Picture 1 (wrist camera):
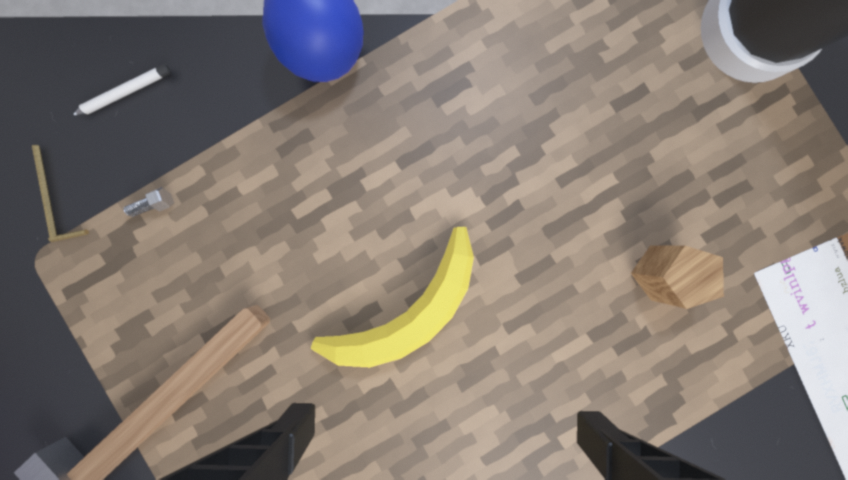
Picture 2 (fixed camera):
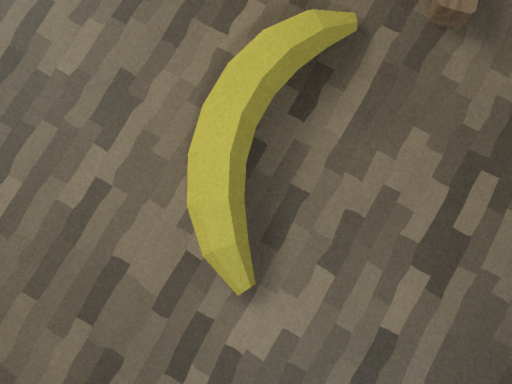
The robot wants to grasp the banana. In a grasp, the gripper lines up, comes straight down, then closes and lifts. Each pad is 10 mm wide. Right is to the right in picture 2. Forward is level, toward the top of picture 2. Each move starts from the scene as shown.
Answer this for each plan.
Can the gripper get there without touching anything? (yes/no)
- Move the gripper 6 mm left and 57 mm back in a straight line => yes
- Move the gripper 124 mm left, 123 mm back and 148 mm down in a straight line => no
